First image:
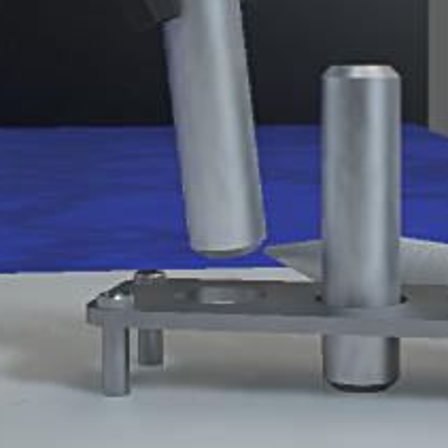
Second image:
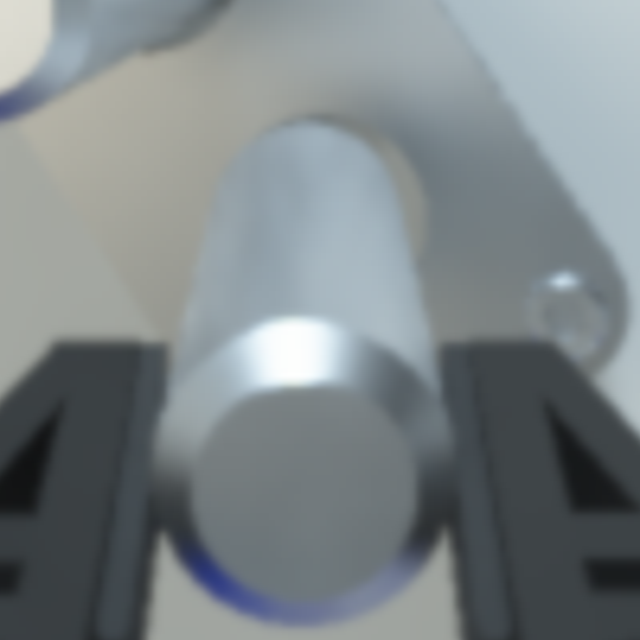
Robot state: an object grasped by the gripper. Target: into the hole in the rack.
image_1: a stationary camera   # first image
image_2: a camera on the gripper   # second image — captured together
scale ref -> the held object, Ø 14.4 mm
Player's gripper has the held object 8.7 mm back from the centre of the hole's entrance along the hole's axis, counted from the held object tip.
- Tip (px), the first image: (229, 250)
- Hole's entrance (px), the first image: (220, 295)
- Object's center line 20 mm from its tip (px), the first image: (216, 145)
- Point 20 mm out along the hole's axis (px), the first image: (219, 189)
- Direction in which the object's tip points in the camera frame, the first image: [0.11, 0.98, 0.17]
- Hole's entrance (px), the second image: (322, 217)
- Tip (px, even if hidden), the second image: (305, 212)
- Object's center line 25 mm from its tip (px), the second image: (305, 296)
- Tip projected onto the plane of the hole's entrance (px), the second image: (322, 188)
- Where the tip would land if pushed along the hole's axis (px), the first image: (229, 296)
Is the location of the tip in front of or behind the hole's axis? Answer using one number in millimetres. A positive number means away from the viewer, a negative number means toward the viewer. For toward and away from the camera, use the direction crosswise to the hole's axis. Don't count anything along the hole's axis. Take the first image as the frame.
-1.8
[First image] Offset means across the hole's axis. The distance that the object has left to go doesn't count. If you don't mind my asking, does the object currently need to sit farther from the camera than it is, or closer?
farther
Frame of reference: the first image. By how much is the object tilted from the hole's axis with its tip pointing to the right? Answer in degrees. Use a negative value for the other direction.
6.3
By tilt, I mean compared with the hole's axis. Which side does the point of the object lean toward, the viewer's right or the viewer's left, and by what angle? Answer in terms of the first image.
The viewer's right, 6.3°
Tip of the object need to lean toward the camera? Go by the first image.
Yes
